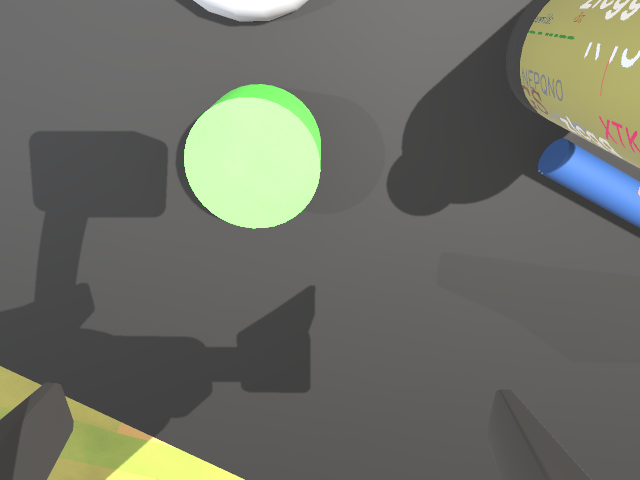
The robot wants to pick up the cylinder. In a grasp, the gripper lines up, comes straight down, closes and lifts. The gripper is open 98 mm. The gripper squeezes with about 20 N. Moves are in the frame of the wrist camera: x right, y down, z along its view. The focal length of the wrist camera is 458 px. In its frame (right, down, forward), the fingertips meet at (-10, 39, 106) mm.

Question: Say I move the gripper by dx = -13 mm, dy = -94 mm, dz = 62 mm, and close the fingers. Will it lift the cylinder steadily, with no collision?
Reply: No.
